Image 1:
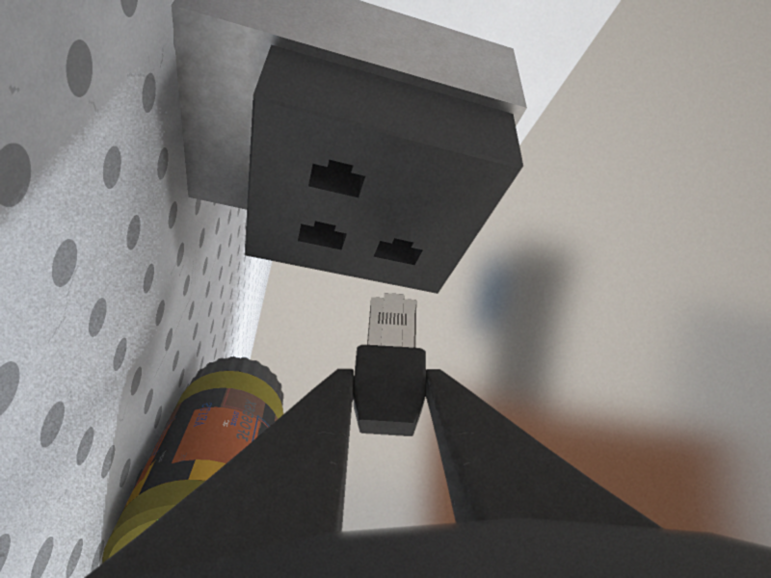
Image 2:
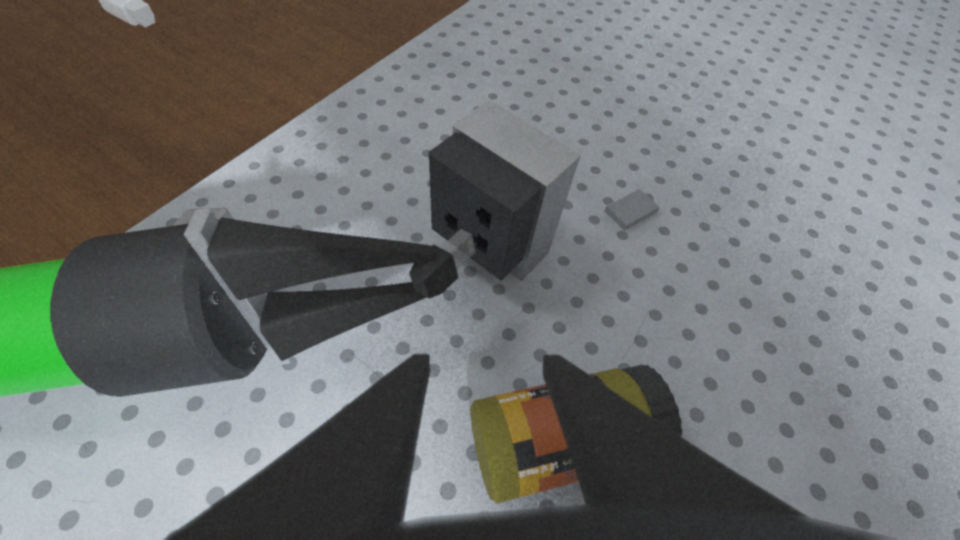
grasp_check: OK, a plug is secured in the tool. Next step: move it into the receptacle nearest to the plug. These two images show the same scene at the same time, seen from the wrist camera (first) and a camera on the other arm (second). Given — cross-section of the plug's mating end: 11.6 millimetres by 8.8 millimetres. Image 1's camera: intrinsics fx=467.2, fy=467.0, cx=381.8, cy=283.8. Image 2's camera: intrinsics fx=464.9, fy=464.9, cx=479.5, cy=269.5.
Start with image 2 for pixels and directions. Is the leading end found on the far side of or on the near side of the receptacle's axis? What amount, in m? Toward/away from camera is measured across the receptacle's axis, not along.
0.0012 m to the near side
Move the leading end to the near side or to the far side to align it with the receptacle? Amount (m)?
0.0012 m to the far side
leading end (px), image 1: (393, 304)
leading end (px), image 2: (468, 240)
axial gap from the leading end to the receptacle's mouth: 0.0151 m
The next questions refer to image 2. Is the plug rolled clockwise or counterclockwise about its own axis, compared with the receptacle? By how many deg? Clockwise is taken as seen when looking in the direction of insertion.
14 deg counterclockwise
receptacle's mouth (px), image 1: (397, 253)
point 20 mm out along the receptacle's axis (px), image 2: (456, 243)
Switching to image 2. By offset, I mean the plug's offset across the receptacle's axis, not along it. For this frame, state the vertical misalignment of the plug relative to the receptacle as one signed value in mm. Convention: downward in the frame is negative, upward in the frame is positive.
-2.5 mm
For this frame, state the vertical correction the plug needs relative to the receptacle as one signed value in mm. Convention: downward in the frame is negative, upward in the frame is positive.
+2.5 mm
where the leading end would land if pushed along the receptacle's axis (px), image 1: (395, 259)
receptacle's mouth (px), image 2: (485, 218)
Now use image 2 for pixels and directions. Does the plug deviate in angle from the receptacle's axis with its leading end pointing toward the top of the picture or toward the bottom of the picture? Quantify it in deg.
1 deg up
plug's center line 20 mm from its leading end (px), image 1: (389, 376)
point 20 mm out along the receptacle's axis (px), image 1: (395, 315)
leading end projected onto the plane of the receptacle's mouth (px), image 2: (489, 221)
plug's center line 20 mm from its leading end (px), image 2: (438, 267)
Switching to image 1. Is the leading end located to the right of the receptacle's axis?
no
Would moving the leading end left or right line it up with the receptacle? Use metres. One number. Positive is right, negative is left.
0.0007
